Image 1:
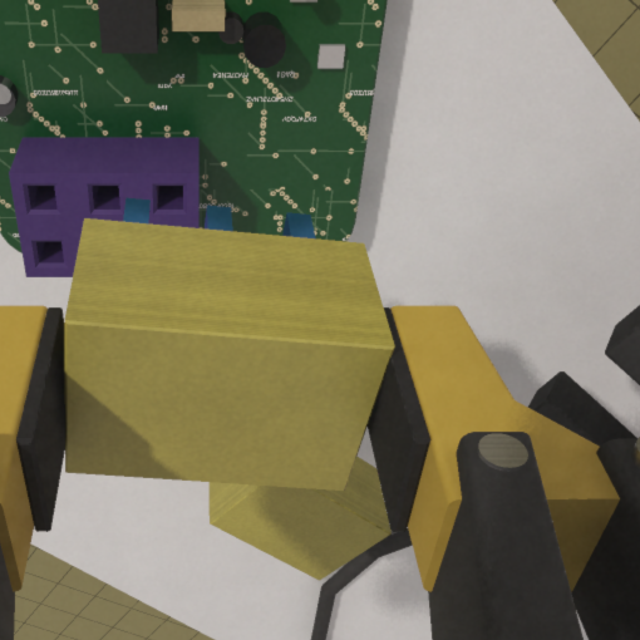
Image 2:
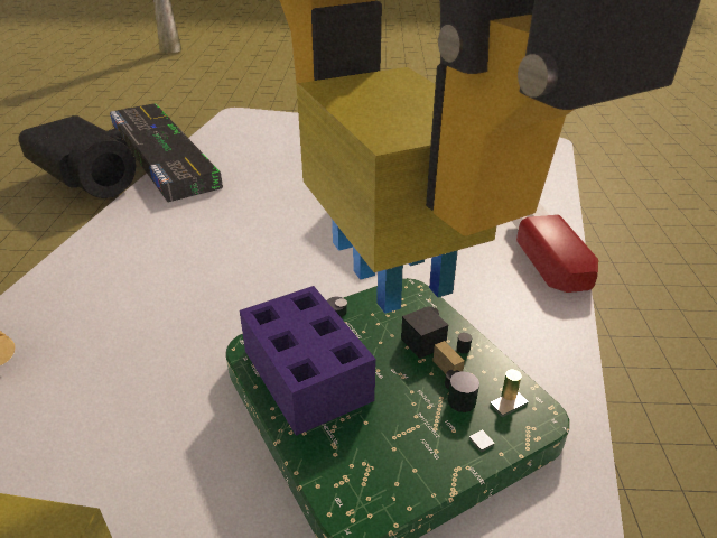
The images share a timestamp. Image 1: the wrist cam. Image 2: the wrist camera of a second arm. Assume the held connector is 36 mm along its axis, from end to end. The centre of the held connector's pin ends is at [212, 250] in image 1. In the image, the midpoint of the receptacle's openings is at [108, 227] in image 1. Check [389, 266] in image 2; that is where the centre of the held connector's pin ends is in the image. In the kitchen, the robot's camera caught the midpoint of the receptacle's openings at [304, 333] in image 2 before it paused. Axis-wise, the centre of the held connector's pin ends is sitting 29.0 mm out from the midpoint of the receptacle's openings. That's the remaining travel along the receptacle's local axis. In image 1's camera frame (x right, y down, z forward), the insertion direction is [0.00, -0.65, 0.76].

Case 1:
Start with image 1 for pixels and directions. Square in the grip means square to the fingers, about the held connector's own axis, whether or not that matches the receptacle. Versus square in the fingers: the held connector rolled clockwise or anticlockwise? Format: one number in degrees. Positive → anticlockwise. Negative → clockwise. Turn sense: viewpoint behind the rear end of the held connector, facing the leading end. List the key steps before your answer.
Across its leading end, its midline runs from [123, 242] to [300, 258]
Square in the fingers, that would run from [123, 251] to [302, 250]
So it's rolled about 6° clockwise
=> -6

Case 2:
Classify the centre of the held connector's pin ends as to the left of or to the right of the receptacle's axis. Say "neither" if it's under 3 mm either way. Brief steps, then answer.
Leading end at [212, 250], receptacle at [108, 227]
Gap along the axis ≈ 29.0 mm
Pushed straight in, it lands at [210, 165]
Its miss has a component of 97.3 px to the right
Scale that way ≈ 5.35 px/mm
Offset = 97.3 / 5.35 = 18.2 mm
=> Right

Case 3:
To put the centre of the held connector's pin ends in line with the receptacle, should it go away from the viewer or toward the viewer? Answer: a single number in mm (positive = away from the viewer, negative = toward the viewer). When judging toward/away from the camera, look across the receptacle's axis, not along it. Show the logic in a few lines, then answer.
Image 1: leading end at [212, 250], receptacle at [108, 227]
Image 2: leading end at [389, 266], receptacle at [304, 333]
Let g be the gap along the axis, d the offset away from image 1's camera, and s the offset to the right in image 1
s ≈ 18.2 mm
In image 1 it looks 0.5 mm out along the axis: 0.51 g + 0.85 d - 0.1 s = 0.5
In image 2 it looks 13.0 mm out along the axis: 0.75 g - 0.19 d - 0.63 s = 13.0
Solving: g = 28.9 mm, d = -14.6 mm
=> +14.6

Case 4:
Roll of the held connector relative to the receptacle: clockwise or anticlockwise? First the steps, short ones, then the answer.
Across its leading end, its midline runs from [123, 242] to [300, 258]
Matched to the receptacle, that would run from [123, 251] to [302, 250]
So it's rolled about 6° clockwise
=> Clockwise
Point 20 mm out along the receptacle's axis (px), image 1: [98, 286]
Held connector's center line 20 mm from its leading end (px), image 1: [215, 330]
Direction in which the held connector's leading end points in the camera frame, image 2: [0.01, 0.81, 0.59]
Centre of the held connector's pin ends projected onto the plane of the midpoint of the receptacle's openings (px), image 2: [385, 362]
